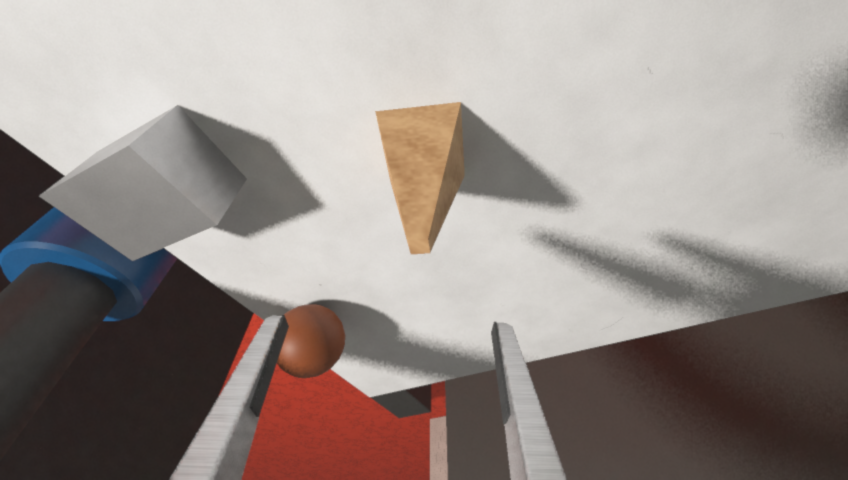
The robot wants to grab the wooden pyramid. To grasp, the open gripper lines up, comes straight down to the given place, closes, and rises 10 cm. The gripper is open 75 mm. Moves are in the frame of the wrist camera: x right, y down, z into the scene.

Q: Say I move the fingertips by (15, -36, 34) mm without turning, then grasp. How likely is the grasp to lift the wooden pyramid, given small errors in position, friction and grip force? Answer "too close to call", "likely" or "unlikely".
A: likely
